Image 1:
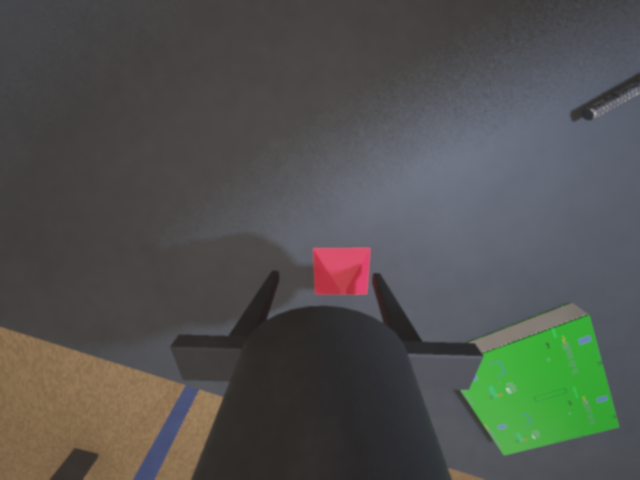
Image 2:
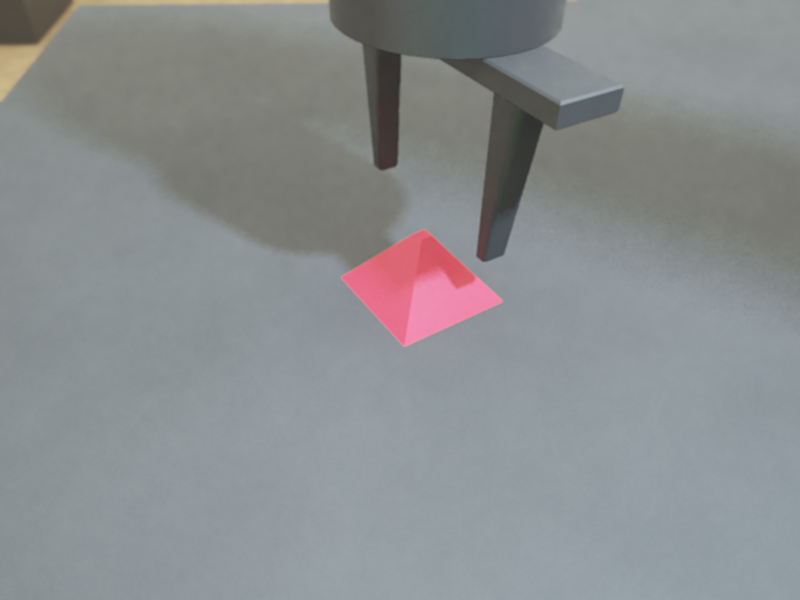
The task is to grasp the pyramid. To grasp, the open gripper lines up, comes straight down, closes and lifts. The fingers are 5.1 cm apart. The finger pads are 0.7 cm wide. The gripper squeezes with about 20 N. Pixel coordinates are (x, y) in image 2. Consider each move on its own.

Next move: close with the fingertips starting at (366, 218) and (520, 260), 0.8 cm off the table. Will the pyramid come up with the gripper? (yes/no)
no

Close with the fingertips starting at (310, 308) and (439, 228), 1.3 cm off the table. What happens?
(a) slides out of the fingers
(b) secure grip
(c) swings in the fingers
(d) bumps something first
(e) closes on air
a
